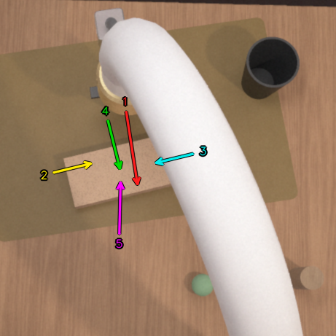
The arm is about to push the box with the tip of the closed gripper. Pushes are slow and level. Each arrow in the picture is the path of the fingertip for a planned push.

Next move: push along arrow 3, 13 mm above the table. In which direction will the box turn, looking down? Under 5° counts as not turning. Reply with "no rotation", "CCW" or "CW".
no rotation
